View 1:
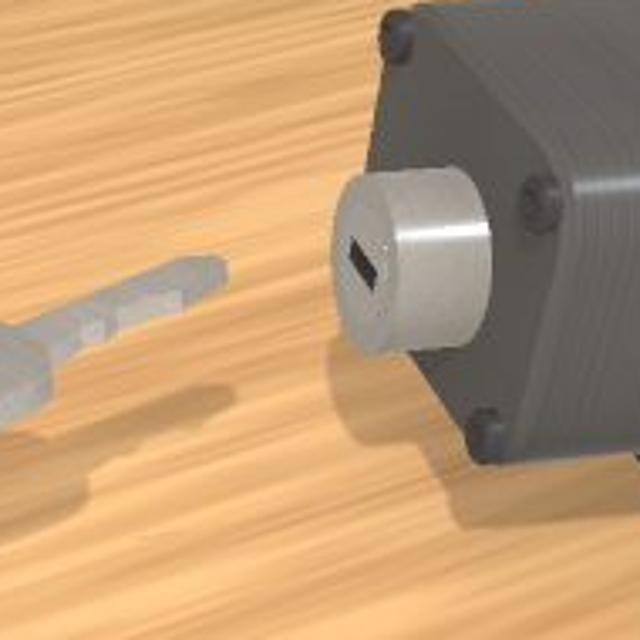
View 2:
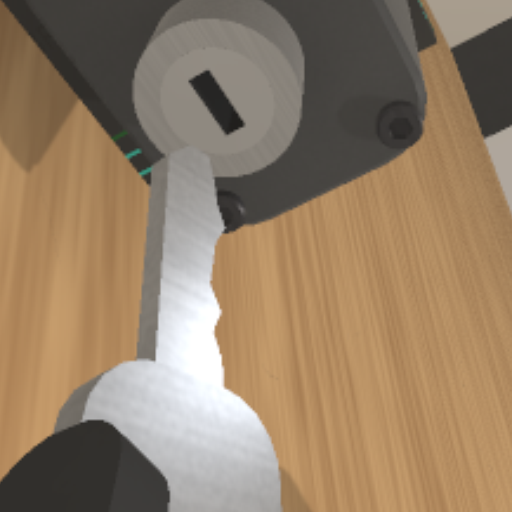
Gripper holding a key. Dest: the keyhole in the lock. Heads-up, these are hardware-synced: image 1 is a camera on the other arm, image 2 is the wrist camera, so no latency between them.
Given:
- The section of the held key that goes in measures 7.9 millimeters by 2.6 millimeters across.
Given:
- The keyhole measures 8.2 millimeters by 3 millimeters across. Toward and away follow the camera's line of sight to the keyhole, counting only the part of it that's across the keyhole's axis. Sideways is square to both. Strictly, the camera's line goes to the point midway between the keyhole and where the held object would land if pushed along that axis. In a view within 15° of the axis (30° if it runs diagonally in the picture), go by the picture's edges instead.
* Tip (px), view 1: x=221, y=267
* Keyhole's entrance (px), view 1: x=363, y=264
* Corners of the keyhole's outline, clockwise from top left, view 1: x=352, y=235, x=377, y=271, x=373, y=294, x=348, y=258
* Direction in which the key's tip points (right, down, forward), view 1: [0.86, -0.39, 0.32]
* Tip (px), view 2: x=191, y=156
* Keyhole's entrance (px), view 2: x=217, y=103
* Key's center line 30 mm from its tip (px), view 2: x=179, y=425
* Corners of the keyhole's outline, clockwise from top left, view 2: x=188, y=80, x=208, y=68, x=246, y=125, x=226, y=135
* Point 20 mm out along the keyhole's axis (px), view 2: x=193, y=185
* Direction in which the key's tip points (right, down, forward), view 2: [-0.06, -0.85, 0.52]
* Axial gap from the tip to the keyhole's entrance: 16.5 mm
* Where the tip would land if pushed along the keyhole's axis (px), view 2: x=212, y=92
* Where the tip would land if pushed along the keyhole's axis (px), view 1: x=358, y=256
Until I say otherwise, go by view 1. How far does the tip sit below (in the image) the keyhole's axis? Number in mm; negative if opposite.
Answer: -1.0
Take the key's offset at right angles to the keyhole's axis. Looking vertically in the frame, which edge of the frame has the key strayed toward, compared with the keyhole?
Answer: The top edge
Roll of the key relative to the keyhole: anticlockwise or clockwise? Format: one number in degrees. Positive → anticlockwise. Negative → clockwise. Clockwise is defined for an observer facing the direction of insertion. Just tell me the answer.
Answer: 11
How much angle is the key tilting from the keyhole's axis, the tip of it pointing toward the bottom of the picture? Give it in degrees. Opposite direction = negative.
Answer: -16
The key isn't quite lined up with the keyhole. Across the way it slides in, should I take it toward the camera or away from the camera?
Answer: toward
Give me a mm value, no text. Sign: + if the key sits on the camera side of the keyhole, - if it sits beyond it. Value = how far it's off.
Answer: -1.2
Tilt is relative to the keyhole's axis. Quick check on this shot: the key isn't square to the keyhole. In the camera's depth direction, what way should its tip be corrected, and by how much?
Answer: Toward the camera, 14°
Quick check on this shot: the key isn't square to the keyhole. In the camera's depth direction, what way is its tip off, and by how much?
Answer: Away from the camera, 14°
